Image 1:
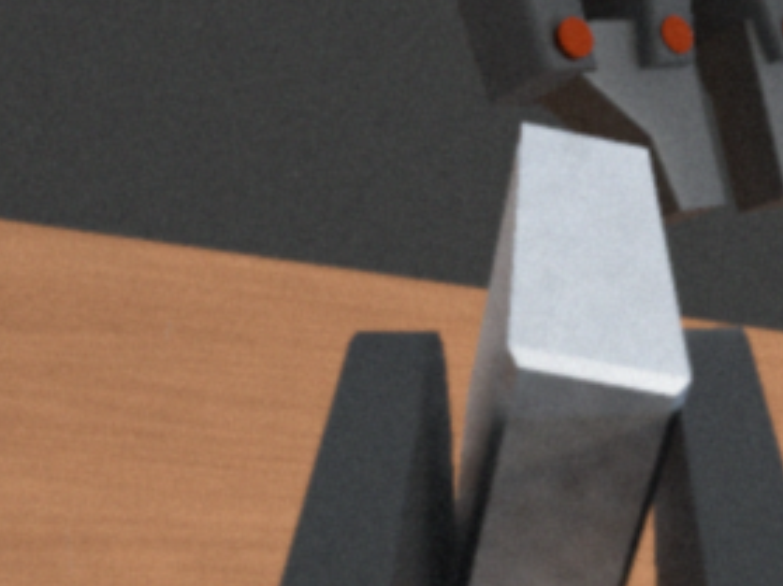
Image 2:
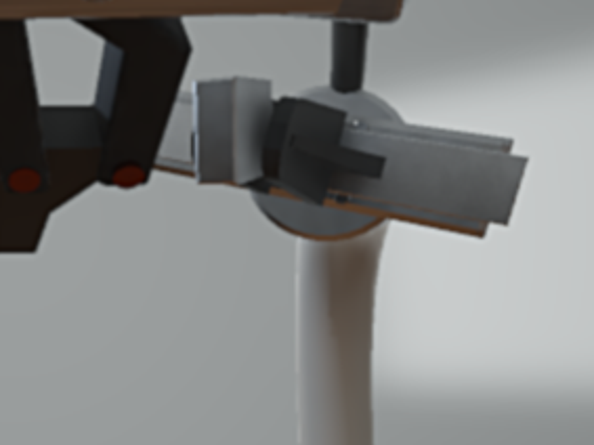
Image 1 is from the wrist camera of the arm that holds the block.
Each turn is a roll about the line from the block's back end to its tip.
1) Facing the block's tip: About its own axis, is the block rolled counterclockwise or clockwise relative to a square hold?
Counterclockwise
